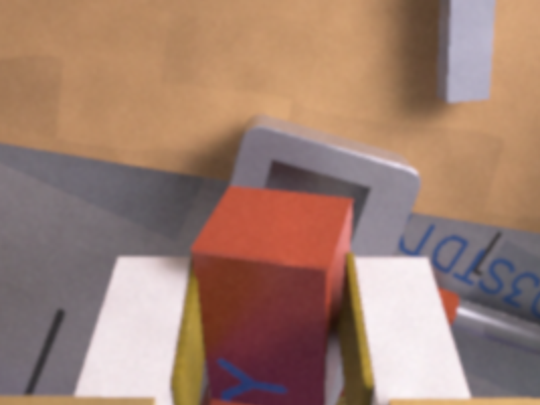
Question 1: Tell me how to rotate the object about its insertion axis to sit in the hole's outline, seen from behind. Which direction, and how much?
Clockwise, 16 degrees
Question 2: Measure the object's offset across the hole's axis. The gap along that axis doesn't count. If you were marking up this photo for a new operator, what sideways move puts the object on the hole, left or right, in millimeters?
Right, 2.4 mm
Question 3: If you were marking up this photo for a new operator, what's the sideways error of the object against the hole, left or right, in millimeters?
Left, 2.4 mm
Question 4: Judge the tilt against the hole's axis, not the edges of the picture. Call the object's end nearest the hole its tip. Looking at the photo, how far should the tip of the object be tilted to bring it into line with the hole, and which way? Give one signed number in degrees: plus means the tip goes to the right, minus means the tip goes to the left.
-18°
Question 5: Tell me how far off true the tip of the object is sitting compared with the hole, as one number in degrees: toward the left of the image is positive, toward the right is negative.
-18°
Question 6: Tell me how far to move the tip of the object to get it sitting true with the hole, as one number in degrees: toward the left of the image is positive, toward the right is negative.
18°
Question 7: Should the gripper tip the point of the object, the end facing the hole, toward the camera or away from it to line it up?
Away from it
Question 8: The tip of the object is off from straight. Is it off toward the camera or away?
toward
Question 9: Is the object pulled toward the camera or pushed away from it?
pulled
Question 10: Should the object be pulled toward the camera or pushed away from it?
pushed
